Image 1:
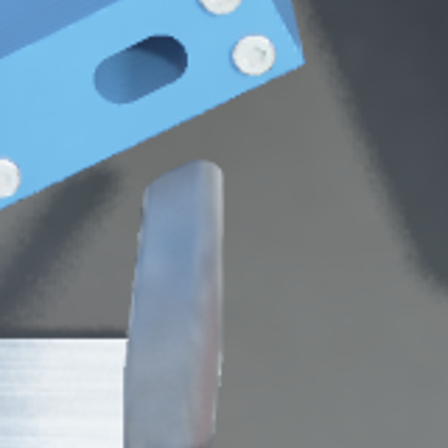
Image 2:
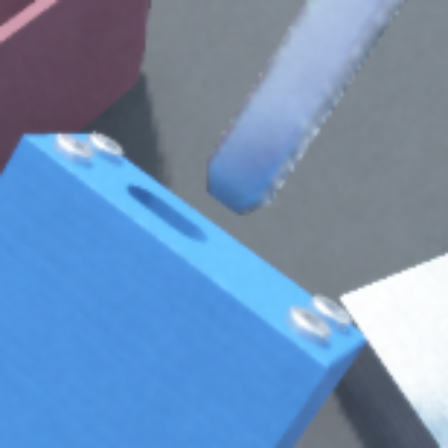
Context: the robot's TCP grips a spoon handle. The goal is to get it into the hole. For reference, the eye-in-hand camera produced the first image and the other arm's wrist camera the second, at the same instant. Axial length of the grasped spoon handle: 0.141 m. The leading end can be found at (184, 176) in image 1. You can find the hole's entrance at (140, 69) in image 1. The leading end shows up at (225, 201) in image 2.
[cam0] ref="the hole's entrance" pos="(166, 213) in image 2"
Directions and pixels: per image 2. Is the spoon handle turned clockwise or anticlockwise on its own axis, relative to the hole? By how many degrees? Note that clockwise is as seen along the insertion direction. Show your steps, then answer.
Across its leading end, its midline runs from (207, 187) to (243, 215)
Matched to the hole, that would run from (207, 187) to (243, 215)
So it's rolled about 0°
Answer: 0°
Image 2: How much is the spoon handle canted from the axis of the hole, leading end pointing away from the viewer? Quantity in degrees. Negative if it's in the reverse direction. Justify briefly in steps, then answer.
If it were straight, the spoon handle would be seen about 76° from end-on
It's seen about 72° from end-on
Its tail end leans 76 - 72 = 4° toward the viewer, so its leading end points away from the viewer
Answer: 4
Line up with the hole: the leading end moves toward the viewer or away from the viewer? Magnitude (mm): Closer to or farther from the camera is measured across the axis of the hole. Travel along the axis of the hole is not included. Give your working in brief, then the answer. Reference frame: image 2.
Image 2: leading end at (225, 201), hole at (166, 213)
Image 1: leading end at (184, 176), hole at (140, 69)
Let g be the gap along the axis, d the offset away from image 2's camera, and s the offset to the right in image 2
s ≈ 6.3 mm
In image 2 it looks 6.2 mm out along the axis: 0.96 g + 0.28 d - 0.01 s = 6.2
In image 1 it looks 6.4 mm across the axis (right is positive): 0.7 d - 0.71 s = 6.4
Solving: g = 2.0 mm, d = 15.5 mm
Answer: 15.5 mm toward
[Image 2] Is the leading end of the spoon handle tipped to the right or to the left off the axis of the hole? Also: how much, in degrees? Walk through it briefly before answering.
Leading end at (225, 201)
30 mm back along its center line: (332, 36)
If it were straight, that would be at (330, 33)
The difference has a component of 2.2 px to the right
At about 7.0 px/mm, that's 2.2 / 7.0 = 0.3 mm
Its tail end leans asin(0.3 / 30) = 1° that way, so its leading end points to the left
Answer: 1° left
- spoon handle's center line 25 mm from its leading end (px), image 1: (179, 260)
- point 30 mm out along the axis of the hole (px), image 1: (139, 166)
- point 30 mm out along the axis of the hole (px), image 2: (278, 30)
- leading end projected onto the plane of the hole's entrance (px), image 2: (218, 211)
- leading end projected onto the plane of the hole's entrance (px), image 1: (184, 170)
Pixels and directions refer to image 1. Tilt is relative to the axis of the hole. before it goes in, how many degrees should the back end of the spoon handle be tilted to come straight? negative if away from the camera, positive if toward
-2°
